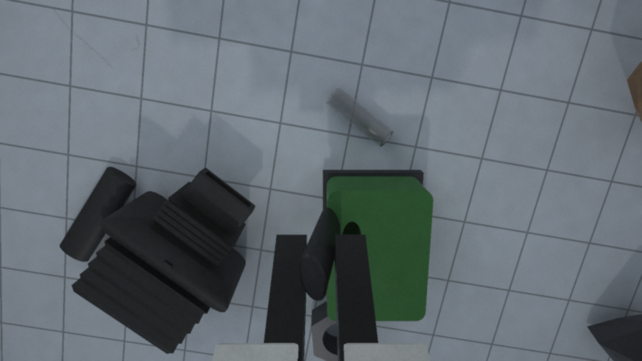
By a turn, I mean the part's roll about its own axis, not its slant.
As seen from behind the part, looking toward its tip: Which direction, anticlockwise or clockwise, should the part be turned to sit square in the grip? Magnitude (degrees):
Clockwise, 14.2°

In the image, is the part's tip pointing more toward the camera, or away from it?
Away

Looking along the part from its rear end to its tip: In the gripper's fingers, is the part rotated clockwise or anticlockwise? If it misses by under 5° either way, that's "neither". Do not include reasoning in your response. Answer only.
Anticlockwise

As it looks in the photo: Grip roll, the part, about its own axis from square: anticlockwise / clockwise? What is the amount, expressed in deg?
Anticlockwise, 14.2°

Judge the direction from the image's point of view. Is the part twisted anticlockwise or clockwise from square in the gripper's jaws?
Anticlockwise
